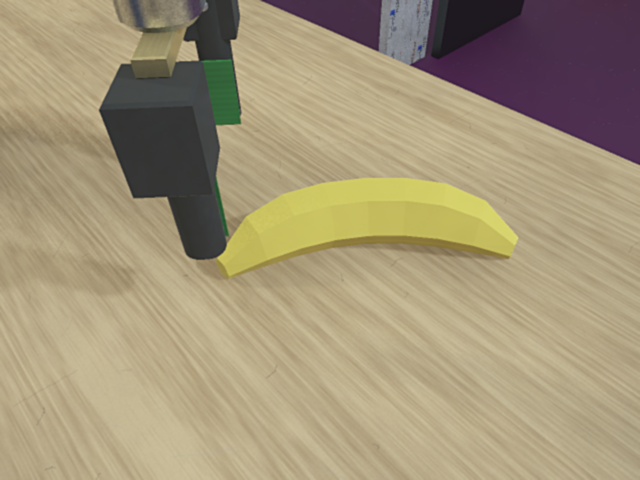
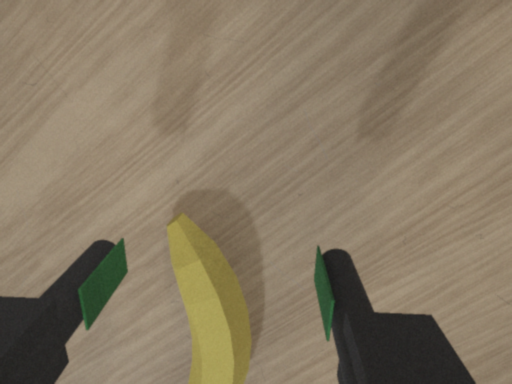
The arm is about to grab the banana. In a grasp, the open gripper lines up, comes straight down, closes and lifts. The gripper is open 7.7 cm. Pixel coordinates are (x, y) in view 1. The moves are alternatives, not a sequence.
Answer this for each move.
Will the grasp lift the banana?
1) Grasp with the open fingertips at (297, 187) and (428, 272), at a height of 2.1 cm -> No.
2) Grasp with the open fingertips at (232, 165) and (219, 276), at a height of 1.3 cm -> No.
